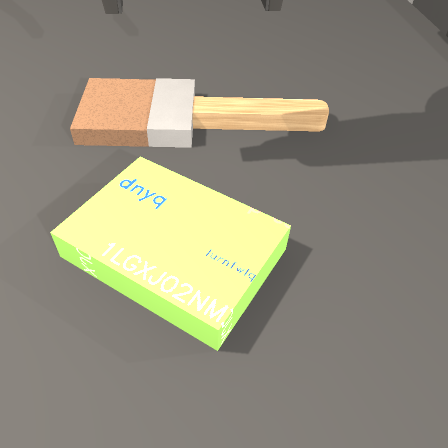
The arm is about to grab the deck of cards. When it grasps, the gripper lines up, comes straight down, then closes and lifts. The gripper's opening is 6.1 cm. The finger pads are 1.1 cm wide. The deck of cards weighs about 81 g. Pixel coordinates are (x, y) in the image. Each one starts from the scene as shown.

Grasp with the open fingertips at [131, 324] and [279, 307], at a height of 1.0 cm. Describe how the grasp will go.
It slips out as the fingers close.

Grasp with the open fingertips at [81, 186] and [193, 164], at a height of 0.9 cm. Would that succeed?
No
